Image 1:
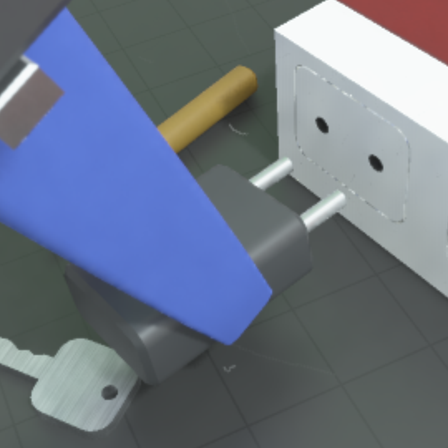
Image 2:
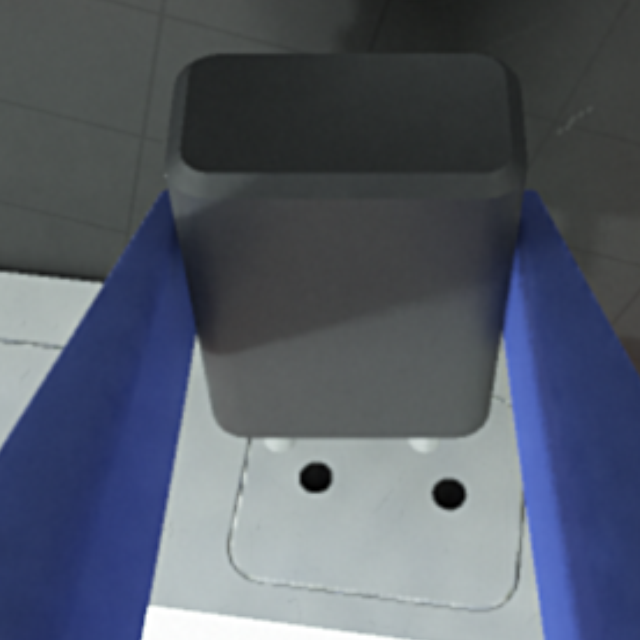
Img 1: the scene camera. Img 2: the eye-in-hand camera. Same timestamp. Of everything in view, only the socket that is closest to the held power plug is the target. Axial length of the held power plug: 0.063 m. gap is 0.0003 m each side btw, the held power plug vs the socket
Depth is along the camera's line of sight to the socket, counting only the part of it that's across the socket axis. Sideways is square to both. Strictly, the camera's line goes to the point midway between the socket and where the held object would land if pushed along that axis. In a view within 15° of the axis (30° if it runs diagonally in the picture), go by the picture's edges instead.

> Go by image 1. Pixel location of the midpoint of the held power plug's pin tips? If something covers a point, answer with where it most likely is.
[314, 179]
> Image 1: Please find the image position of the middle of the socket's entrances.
[348, 143]
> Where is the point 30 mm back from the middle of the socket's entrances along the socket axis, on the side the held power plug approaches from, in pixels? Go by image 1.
[258, 202]
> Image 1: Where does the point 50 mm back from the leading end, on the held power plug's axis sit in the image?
[150, 295]
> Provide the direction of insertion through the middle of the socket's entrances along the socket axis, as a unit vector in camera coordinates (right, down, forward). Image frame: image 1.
[0.79, -0.45, 0.42]
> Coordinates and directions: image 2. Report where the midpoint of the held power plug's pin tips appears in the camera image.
[352, 439]
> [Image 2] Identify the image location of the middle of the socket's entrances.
[382, 485]
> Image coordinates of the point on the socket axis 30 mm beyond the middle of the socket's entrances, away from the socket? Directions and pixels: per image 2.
[382, 386]
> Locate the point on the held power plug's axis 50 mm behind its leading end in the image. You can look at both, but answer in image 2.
[348, 198]
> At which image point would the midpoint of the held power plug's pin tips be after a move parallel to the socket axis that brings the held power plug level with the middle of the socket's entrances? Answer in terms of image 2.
[354, 485]
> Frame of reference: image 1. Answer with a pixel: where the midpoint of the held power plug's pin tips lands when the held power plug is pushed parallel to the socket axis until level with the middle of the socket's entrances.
[359, 150]
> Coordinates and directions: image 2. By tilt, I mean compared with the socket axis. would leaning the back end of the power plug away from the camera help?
no
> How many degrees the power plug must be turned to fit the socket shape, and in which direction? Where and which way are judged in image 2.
8° clockwise
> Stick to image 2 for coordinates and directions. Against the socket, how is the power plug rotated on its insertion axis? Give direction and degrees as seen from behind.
Anticlockwise 8°
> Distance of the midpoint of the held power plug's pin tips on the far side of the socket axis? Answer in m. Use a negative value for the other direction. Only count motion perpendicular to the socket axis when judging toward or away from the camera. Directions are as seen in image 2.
0.0001
